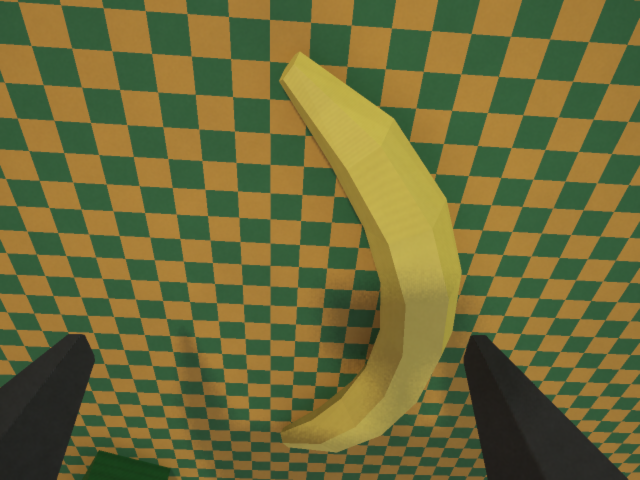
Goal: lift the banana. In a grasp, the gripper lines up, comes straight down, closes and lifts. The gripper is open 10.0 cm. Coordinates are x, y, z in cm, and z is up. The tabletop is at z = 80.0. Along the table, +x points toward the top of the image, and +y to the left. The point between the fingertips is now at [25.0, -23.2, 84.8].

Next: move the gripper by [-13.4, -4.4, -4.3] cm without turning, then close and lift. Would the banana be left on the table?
Yes.
